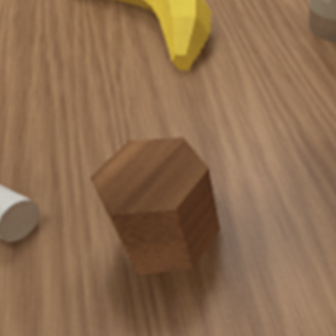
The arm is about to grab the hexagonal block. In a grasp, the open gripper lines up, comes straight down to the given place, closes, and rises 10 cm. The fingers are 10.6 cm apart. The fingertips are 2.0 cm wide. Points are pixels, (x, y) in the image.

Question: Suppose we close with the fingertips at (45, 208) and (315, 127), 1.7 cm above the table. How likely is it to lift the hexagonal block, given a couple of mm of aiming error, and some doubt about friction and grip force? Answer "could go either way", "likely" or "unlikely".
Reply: could go either way
